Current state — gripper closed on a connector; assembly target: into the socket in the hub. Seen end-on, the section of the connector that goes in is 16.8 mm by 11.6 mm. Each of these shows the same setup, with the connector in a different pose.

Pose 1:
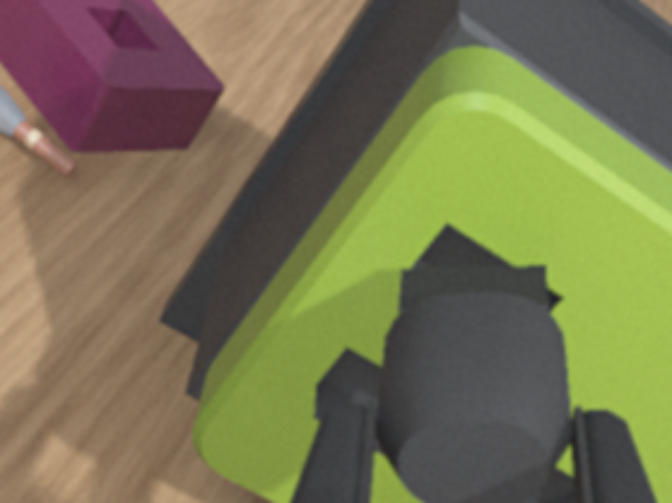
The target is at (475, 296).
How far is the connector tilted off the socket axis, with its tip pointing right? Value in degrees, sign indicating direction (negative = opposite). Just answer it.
0
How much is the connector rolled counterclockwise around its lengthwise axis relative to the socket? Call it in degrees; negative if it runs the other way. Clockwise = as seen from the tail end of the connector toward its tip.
38
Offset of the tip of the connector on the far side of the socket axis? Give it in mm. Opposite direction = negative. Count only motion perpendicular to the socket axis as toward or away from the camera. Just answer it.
0
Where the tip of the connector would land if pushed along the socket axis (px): (474, 296)
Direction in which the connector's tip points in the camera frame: [0.03, -0.68, 0.74]
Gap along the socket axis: 2 mm

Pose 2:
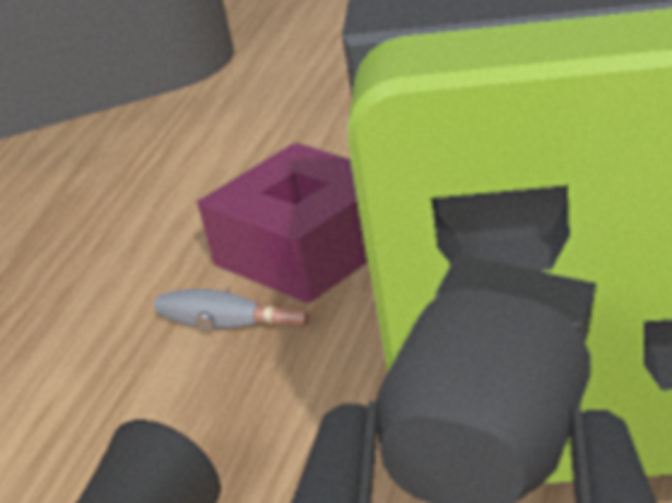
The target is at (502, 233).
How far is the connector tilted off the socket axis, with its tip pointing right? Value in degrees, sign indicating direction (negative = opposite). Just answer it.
16
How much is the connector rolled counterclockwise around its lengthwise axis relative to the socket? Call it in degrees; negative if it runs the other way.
-9
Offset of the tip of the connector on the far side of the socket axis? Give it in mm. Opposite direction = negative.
-1
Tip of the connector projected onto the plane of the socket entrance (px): (517, 229)
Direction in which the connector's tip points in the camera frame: [0.30, -0.66, 0.69]
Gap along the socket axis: 18 mm

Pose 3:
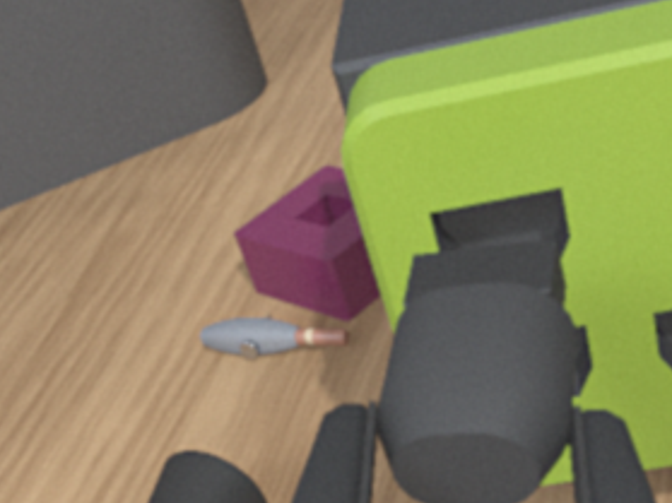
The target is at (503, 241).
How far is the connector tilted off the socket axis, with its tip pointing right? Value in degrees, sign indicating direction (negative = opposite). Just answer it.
7
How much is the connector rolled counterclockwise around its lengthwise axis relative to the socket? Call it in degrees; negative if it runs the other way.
1
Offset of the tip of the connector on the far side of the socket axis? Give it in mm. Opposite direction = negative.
-6
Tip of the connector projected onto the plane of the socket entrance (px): (492, 200)
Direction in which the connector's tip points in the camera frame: [0.13, -0.78, 0.62]
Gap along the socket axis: 20 mm

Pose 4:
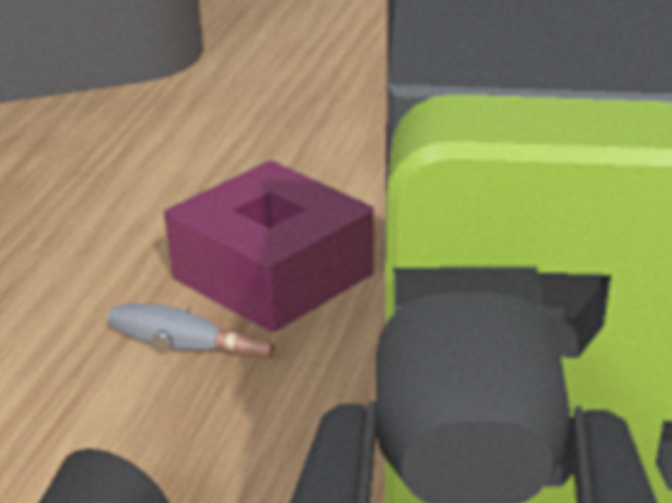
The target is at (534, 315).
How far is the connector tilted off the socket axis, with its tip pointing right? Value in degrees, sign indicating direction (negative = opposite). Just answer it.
-3
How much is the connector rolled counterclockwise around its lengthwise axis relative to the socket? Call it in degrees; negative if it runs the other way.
1
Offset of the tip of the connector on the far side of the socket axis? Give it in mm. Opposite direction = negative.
-3
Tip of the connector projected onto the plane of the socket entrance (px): (463, 298)
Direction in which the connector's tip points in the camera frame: [-0.03, -0.68, 0.74]
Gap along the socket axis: 2 mm

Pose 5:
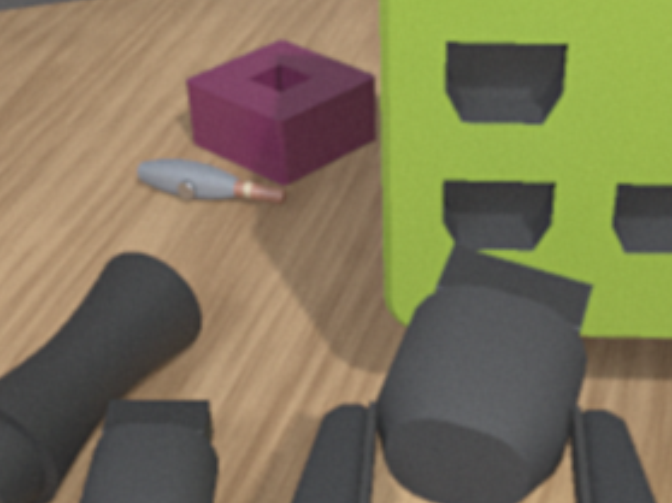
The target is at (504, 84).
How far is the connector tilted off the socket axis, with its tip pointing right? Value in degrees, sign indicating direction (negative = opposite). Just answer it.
13
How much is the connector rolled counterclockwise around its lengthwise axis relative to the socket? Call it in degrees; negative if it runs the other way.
-9
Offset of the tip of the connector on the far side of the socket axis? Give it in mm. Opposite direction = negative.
4
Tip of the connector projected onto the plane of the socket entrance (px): (504, 111)
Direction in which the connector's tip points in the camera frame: [0.24, -0.69, 0.68]
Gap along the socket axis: 50 mm

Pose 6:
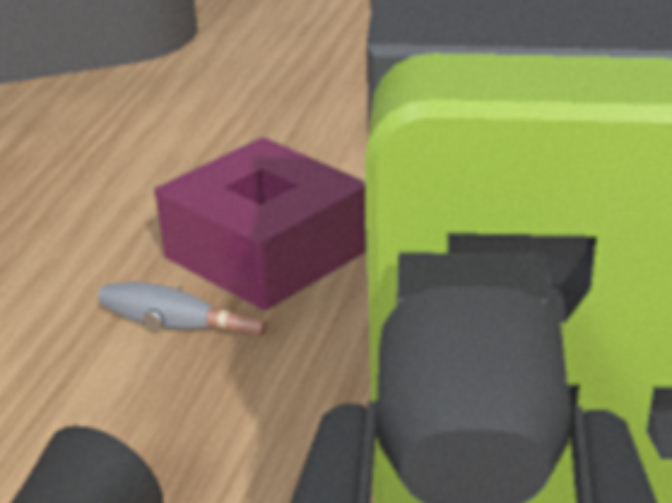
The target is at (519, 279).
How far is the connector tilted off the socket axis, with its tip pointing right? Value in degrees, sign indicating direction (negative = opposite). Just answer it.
-1
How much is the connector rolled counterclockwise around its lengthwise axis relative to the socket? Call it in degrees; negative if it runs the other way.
0
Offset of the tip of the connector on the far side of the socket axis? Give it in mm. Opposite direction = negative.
0
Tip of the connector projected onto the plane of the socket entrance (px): (469, 281)
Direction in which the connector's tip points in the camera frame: [0.00, -0.75, 0.66]
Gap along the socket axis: 2 mm

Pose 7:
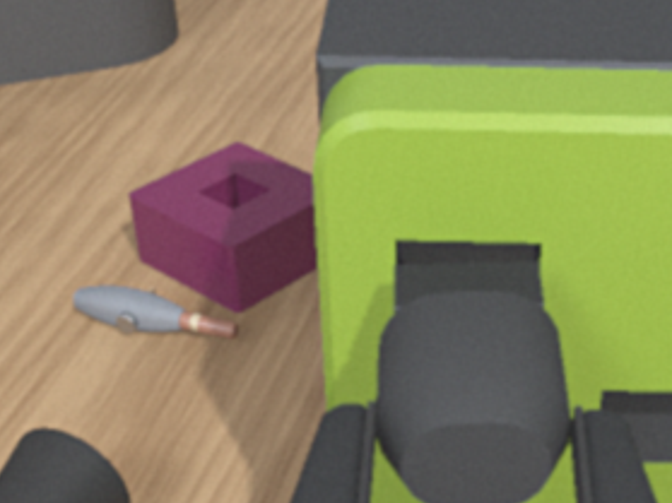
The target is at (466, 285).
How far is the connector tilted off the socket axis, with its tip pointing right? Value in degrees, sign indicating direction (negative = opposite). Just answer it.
-2
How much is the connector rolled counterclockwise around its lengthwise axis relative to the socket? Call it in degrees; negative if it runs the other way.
2
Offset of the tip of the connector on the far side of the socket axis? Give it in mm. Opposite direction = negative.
0
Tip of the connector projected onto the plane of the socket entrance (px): (466, 284)
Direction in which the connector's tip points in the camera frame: [-0.01, -0.69, 0.72]
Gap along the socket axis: 4 mm

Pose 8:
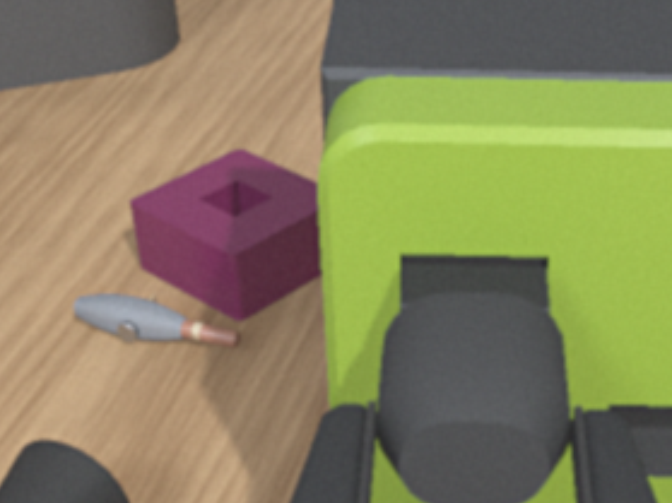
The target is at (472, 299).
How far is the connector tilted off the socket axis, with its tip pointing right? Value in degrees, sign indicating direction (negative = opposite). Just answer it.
0
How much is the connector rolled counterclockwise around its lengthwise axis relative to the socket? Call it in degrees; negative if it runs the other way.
0
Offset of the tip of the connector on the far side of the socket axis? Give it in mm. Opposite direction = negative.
0
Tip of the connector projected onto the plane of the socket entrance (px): (472, 299)
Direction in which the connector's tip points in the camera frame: [0.02, -0.68, 0.73]
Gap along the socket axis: 2 mm
